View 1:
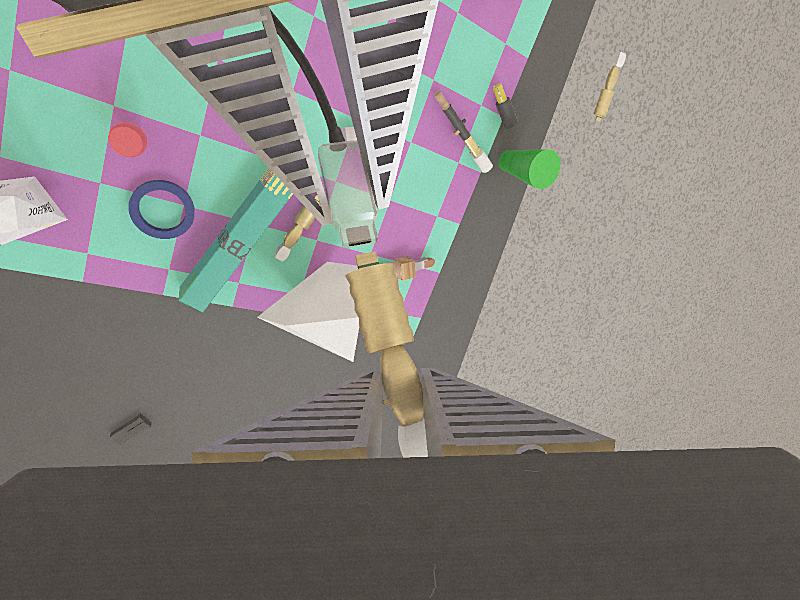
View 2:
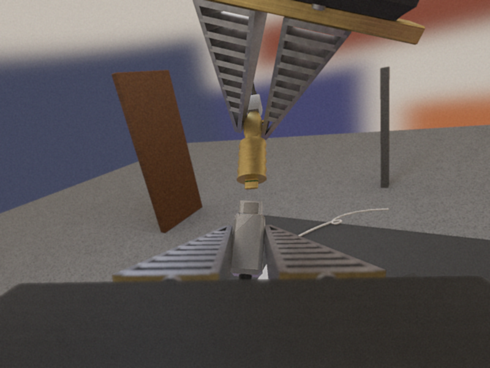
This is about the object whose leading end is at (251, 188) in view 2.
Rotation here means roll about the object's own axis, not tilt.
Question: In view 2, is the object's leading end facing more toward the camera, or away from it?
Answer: Toward

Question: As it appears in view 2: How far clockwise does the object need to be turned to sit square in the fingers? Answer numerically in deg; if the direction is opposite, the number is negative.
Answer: 15
